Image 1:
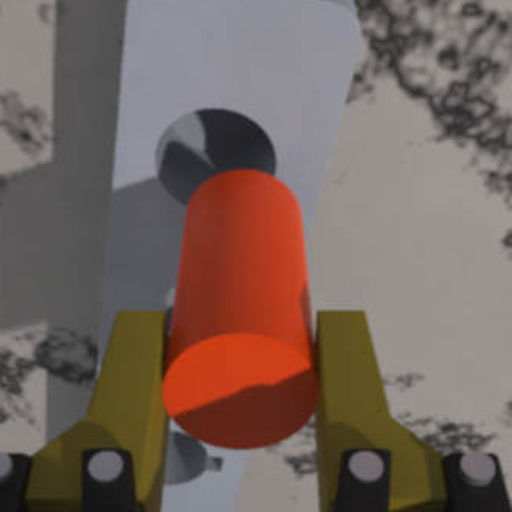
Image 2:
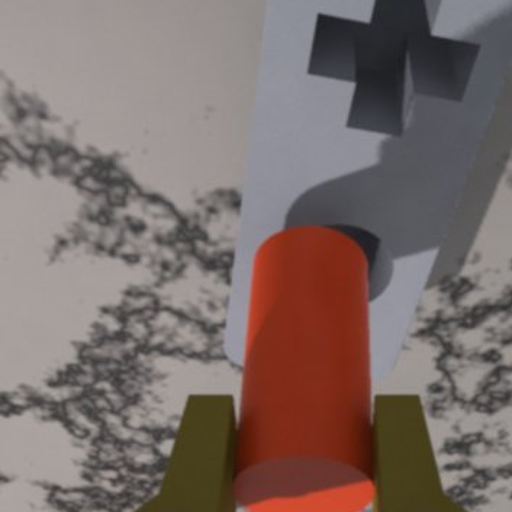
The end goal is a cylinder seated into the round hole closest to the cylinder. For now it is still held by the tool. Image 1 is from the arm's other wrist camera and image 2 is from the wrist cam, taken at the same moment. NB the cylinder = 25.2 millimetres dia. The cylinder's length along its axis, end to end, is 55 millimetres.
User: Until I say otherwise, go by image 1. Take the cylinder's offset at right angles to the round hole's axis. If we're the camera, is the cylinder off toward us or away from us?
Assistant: away from us

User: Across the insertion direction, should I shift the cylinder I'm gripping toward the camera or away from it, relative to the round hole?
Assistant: I should shift it toward the camera.

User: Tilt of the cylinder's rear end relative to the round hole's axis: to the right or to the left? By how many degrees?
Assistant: 0.0°

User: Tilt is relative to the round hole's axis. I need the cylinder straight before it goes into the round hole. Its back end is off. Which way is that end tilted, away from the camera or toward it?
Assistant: Toward the camera.

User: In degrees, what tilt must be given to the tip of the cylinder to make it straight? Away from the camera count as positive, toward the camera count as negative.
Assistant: -5.1°
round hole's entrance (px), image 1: [215, 163]
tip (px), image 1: [243, 222]
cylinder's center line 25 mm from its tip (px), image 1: [242, 288]
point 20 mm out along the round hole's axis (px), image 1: [211, 216]
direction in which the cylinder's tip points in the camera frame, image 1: [-0.01, -0.58, 0.81]
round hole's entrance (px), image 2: [337, 269]
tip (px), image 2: [310, 268]
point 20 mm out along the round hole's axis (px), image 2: [337, 329]
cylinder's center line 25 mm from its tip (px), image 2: [307, 359]
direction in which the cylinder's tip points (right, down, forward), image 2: [0.01, -0.81, 0.59]
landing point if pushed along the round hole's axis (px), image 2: [311, 240]
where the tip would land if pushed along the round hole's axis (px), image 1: [244, 196]
